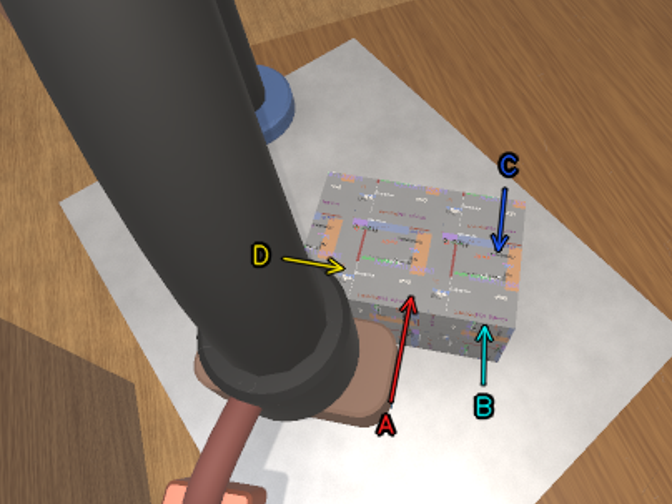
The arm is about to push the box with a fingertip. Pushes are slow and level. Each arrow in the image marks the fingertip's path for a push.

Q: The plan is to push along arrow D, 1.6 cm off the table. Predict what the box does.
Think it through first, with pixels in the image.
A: The push goes from [283, 258] to [342, 268].
In the image, it goes mostly right.
The center of mass is at [414, 268]. Projected to the push's height, it's at [414, 280].
The push's line passes through the center of mass.
Pushing right, through the center of mass, slides it with almost no turn.
Answer: It slides along with almost no turn.
